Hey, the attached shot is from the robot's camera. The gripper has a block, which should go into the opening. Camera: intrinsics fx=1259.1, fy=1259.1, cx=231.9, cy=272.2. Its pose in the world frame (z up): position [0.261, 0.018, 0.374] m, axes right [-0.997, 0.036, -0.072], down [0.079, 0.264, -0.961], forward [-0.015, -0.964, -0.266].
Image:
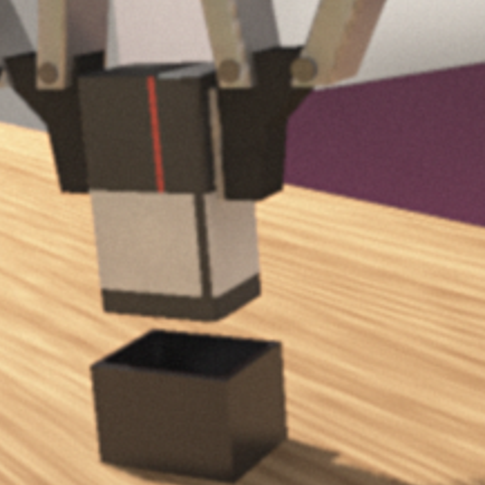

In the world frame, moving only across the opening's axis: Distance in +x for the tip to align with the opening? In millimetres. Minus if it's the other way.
0.1

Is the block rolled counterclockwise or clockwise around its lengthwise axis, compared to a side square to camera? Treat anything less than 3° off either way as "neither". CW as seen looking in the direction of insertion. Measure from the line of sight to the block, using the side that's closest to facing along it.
clockwise

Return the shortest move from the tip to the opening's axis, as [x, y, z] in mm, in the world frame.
[0.1, 0.0, 0.0]

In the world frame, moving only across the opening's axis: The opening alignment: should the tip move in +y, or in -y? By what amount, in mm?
0.0 mm

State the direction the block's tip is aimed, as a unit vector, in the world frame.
[0.00, 0.00, -1.00]

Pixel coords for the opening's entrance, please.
(186, 351)

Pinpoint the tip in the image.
(182, 304)

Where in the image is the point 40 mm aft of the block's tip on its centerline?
(165, 112)

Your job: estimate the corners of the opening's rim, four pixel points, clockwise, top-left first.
(98, 362), (154, 329), (273, 341), (223, 377)

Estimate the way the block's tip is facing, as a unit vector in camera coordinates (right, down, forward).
[0.07, 0.96, 0.26]

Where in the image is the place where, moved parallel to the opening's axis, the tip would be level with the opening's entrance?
(187, 351)

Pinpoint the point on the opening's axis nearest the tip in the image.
(182, 304)

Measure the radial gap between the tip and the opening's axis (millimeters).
0.1 mm
